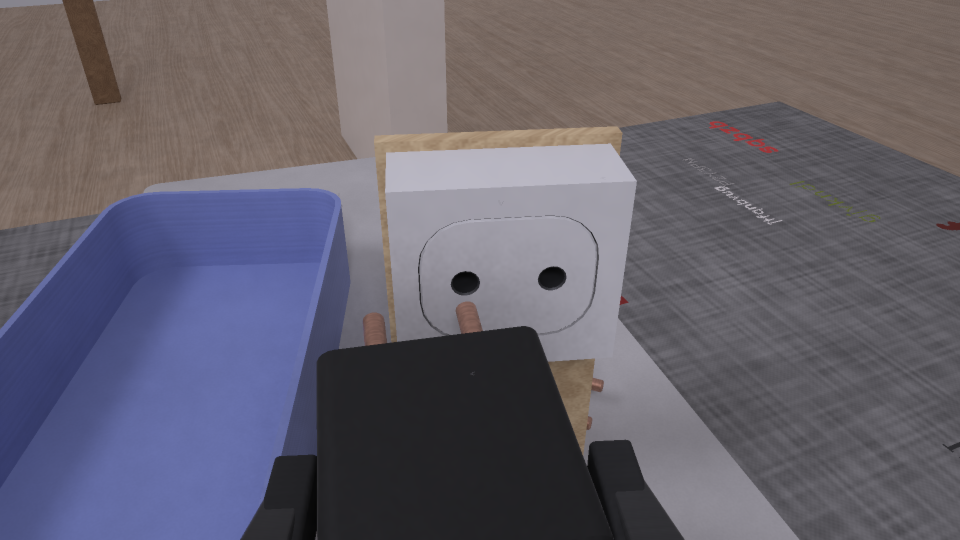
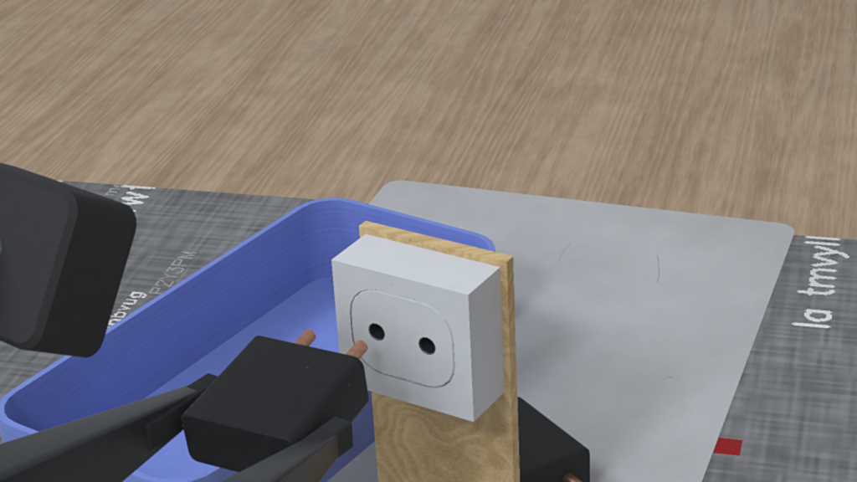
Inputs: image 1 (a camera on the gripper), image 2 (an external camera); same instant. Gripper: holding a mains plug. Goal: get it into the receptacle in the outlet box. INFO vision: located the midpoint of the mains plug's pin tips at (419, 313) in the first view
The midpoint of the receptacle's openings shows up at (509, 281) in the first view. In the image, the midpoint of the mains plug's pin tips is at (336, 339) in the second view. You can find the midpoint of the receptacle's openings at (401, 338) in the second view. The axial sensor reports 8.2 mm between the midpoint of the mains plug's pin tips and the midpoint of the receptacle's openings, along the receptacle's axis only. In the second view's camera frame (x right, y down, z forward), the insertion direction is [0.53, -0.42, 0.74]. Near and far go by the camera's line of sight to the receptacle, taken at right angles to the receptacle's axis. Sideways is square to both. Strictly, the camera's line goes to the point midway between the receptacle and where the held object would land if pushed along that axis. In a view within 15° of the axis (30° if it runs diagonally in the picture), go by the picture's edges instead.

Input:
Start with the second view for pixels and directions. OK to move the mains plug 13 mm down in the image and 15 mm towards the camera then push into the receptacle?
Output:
Not yet. Swing the mains plug's back end 7° up in the image, pivoting on its tip. Then make that move, and slide it straight in.
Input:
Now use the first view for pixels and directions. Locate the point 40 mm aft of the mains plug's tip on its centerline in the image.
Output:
(450, 478)
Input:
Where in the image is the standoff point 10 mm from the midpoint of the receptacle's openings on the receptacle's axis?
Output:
(515, 308)
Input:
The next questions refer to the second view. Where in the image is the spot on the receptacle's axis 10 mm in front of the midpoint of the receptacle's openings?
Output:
(384, 353)
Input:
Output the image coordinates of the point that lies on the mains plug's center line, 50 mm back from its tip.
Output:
(256, 432)
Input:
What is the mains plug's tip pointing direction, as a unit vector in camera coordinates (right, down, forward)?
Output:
[0.44, -0.51, 0.73]
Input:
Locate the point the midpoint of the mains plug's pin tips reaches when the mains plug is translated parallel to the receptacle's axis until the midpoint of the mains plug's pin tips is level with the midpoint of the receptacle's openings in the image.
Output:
(350, 327)
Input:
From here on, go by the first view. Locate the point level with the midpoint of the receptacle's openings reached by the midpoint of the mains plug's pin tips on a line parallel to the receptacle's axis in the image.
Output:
(418, 290)
